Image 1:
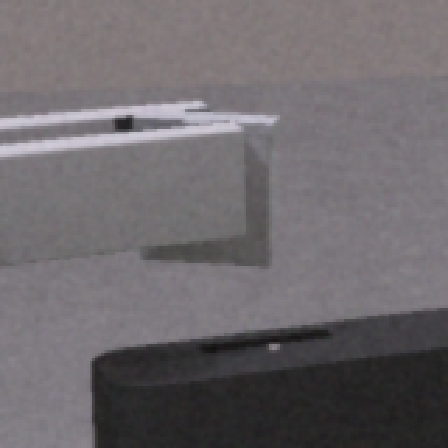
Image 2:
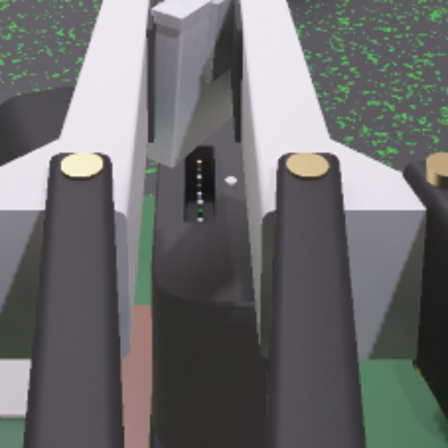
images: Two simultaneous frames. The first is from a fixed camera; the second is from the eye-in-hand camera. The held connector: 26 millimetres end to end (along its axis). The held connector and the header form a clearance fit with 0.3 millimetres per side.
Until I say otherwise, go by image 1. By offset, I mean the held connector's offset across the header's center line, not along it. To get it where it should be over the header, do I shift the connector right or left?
right
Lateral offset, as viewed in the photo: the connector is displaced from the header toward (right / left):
Left
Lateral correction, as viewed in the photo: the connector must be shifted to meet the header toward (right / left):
Right
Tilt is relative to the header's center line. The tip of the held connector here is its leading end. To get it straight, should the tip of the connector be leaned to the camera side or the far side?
Lean it 4° to the camera side.
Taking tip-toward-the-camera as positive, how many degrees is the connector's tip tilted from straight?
-4 degrees
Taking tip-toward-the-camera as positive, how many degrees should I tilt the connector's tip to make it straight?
4 degrees
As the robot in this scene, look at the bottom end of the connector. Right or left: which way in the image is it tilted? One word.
left
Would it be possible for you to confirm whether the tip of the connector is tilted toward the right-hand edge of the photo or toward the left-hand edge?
It is tilted toward the left-hand edge.
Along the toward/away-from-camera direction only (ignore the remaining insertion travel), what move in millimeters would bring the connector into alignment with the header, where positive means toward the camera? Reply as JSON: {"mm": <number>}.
{"mm": -1.8}
